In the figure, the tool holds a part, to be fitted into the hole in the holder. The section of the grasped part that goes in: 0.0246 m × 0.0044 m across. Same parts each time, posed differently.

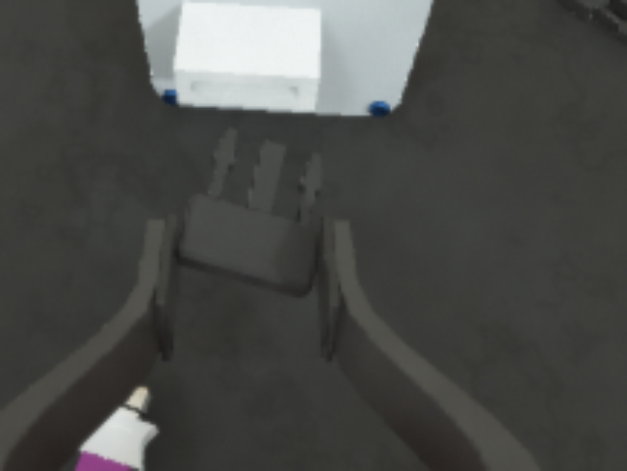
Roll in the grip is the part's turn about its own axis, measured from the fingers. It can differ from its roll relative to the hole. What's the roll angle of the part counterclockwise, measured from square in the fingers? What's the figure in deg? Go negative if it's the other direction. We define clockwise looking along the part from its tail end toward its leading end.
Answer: -10
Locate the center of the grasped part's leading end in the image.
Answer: (273, 146)

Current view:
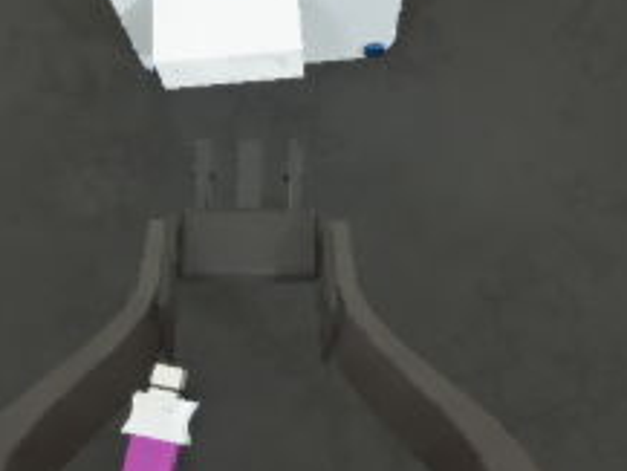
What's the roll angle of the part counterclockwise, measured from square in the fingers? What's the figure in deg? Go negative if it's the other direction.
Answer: 0
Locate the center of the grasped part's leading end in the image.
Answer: (249, 144)

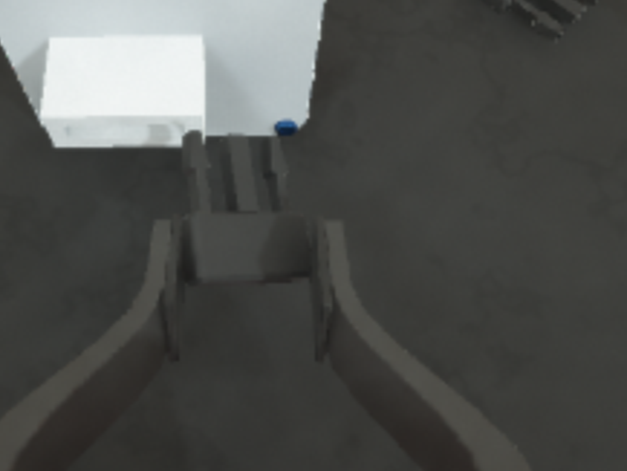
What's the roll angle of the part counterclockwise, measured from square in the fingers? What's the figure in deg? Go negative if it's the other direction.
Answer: -32
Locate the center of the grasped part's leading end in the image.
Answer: (232, 137)

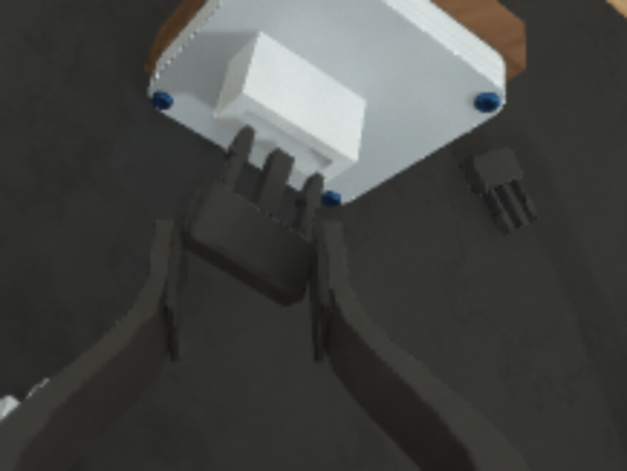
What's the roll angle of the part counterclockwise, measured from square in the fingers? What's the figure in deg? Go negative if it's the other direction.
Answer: -33
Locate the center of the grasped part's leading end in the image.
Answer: (281, 155)

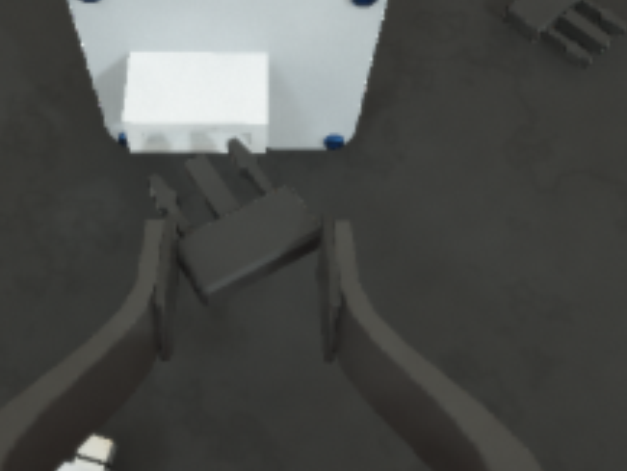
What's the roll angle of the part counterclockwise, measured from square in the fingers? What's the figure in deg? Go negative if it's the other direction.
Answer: +2
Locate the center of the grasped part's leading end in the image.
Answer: (193, 162)
